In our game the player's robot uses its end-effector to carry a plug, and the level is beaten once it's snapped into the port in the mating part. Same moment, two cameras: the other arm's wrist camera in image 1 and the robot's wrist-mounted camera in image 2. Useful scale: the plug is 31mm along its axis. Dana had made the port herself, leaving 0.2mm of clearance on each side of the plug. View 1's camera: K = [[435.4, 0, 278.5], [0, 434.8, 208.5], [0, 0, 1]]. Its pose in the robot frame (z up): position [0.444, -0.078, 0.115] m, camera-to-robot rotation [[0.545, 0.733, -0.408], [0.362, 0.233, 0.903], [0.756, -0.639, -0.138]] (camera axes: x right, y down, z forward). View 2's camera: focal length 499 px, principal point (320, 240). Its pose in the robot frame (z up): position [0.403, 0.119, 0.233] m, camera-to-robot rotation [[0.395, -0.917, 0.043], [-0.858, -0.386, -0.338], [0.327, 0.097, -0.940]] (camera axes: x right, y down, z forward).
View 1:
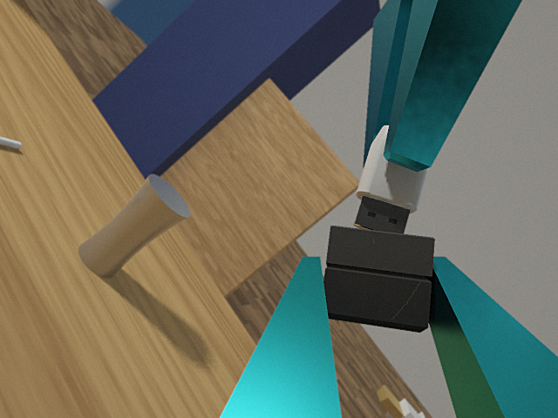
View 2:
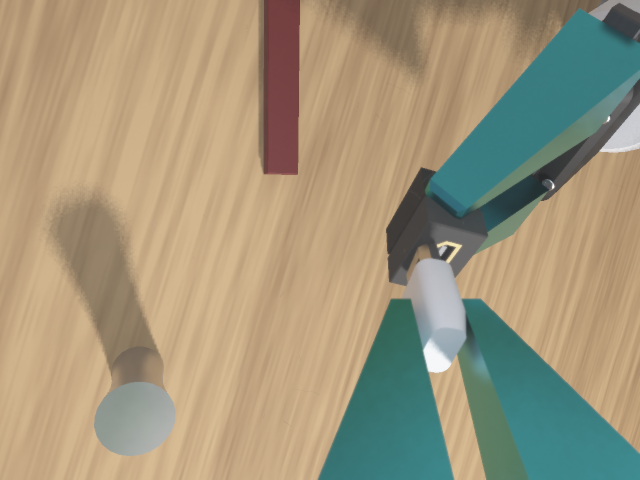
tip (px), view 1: (376, 232)
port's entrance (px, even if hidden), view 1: (378, 236)
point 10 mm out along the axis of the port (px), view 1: (382, 201)
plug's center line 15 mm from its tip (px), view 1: (390, 185)
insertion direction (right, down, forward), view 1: [-0.14, 0.97, -0.19]
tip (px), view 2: (419, 262)
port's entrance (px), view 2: (436, 261)
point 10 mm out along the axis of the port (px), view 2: (440, 290)
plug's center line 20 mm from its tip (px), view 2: (432, 314)
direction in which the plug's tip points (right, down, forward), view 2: [0.01, -0.59, 0.80]
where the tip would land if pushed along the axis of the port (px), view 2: (419, 258)
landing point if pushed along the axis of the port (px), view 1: (376, 238)
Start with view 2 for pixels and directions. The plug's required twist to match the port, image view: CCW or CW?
CW
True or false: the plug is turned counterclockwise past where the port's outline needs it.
True
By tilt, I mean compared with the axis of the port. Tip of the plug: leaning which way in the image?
Left
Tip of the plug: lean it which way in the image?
Right
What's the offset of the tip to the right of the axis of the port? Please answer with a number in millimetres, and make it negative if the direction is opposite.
-4.4
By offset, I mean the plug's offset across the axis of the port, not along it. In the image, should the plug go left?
No
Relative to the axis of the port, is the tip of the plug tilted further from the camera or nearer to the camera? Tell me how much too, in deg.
9° further
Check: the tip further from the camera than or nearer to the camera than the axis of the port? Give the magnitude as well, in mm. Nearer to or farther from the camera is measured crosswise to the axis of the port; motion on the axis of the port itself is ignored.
2.3 mm nearer
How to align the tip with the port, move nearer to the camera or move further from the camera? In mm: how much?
2.3 mm further
